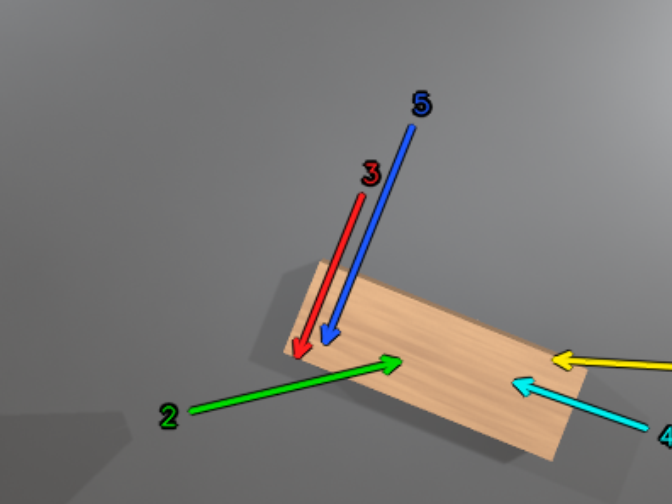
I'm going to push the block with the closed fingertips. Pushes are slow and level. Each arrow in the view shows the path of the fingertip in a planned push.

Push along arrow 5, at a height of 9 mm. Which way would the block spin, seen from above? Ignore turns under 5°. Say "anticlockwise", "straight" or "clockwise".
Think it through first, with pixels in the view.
The push goes from (412, 127) to (325, 341).
In the view, it goes mostly down.
The center of mass is at (433, 356).
The push's line passes left of the center of mass.
Pushing down, left of the center of mass, turns it counterclockwise.
Answer: anticlockwise
